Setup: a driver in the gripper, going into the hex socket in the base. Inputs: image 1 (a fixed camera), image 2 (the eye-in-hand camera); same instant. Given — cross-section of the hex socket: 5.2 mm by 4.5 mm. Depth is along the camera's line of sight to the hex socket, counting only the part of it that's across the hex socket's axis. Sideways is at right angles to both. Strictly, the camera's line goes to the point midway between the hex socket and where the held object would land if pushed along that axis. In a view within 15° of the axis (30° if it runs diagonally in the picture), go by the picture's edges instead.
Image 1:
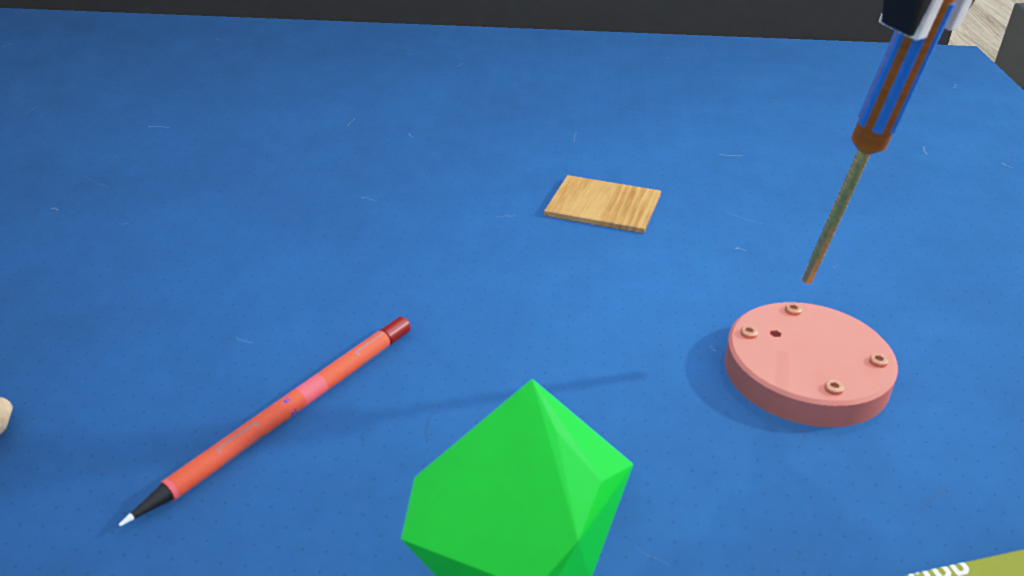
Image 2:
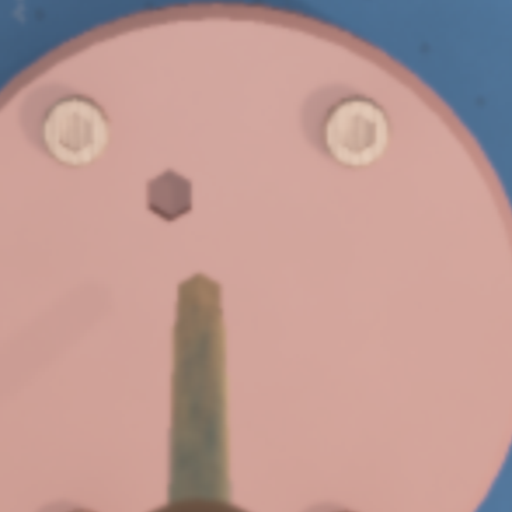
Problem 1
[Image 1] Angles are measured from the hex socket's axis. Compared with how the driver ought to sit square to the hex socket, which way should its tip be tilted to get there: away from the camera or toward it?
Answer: Toward it
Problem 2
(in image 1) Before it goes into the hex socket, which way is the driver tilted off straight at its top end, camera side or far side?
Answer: Camera side
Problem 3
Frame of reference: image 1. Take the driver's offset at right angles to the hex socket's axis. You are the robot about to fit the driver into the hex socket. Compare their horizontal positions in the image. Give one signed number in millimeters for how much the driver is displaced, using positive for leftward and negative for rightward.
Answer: -7 mm
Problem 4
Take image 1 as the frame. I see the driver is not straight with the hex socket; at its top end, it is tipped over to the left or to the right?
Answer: It is tipped to the right.
